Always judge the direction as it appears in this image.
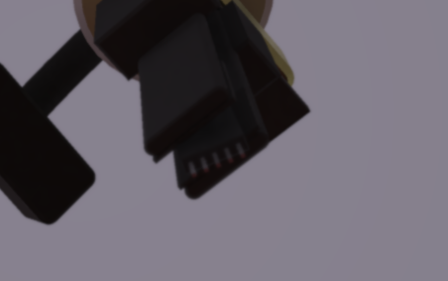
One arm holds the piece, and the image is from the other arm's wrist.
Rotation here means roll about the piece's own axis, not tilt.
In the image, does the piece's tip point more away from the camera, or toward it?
Toward

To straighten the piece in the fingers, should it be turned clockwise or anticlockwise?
Anticlockwise

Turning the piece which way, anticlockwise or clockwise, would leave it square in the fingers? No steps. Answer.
Anticlockwise
